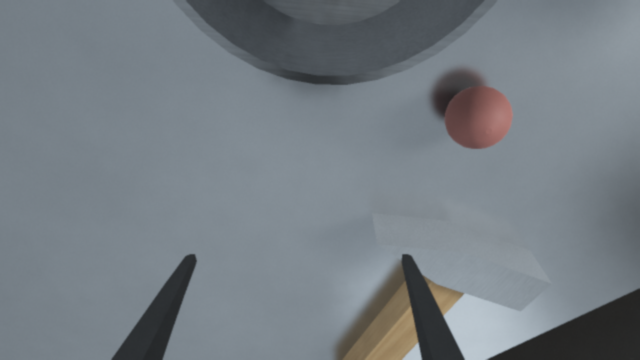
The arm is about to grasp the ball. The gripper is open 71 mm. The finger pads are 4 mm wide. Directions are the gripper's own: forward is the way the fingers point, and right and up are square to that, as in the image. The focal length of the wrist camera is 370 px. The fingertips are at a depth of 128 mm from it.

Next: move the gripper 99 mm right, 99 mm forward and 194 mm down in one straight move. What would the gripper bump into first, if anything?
The hammer

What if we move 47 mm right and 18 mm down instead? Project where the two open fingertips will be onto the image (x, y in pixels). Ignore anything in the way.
[331, 293] and [524, 293]

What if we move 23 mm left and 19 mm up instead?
[112, 213] and [334, 213]

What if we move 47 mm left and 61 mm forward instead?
[137, 167] and [282, 167]

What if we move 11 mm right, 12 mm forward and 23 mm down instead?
[243, 278] and [419, 278]
